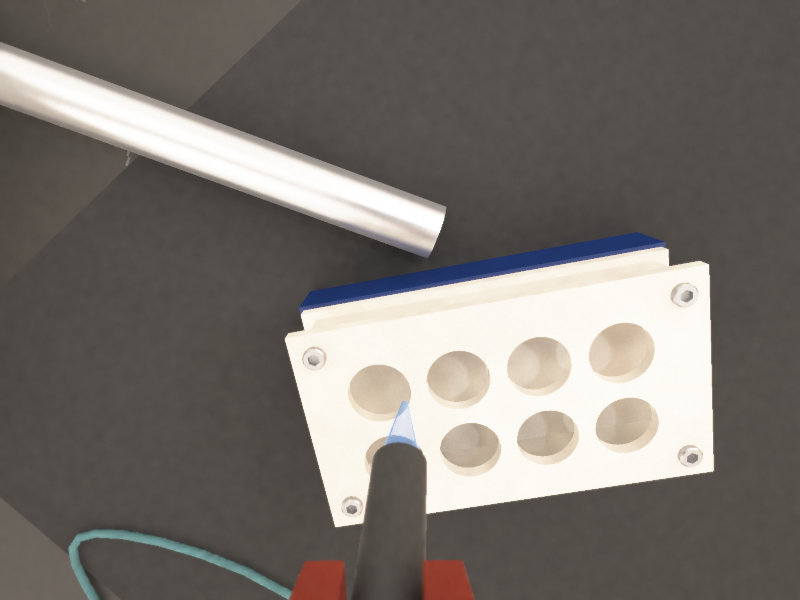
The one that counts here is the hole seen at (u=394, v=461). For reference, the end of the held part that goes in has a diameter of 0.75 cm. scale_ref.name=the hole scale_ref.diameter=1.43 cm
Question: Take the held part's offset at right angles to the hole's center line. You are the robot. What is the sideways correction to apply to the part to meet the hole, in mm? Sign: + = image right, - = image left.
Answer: -1.8 mm

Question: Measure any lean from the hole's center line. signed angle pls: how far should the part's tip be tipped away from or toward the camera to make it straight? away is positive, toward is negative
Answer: +8°

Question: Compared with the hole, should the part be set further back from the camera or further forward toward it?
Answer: Further back

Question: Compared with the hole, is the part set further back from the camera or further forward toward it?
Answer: Further forward

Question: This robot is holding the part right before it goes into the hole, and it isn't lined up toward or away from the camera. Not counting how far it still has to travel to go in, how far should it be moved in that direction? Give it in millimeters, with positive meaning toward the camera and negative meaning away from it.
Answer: -18.5 mm

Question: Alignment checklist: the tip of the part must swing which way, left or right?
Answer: left

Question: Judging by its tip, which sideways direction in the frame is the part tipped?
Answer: Right
